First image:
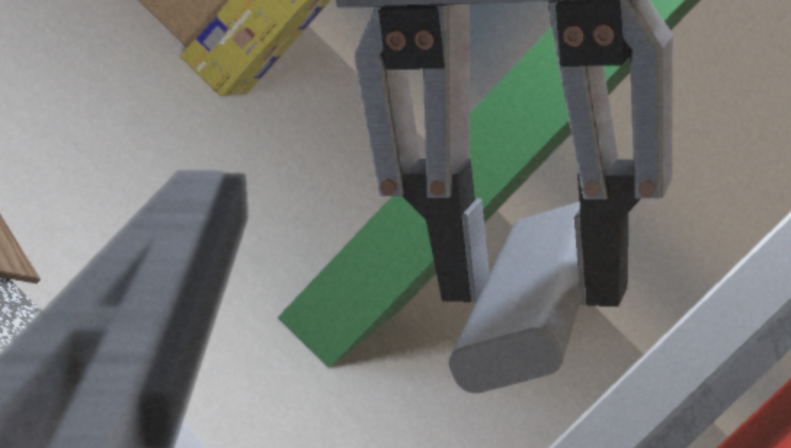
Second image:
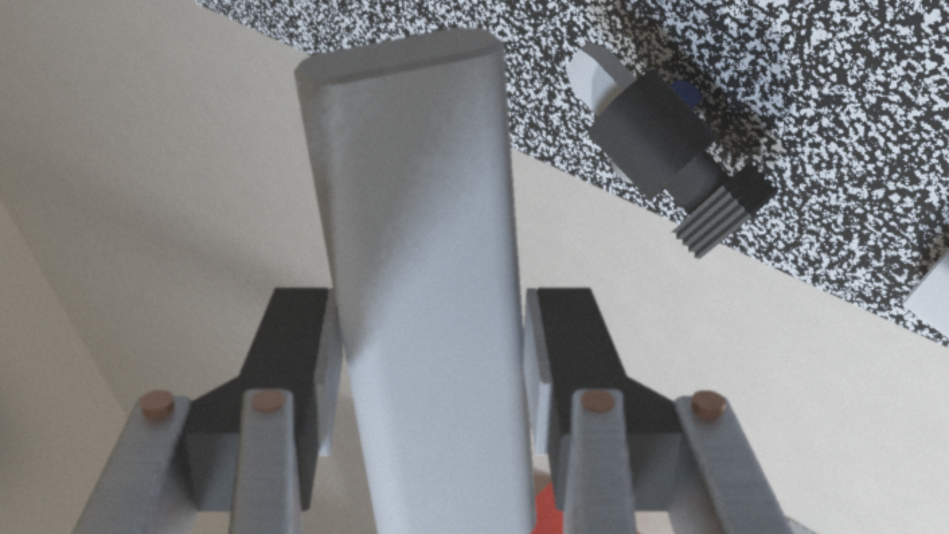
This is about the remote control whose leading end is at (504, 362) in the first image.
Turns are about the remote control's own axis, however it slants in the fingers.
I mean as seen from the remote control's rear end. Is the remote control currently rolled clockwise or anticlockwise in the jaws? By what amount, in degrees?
16° clockwise
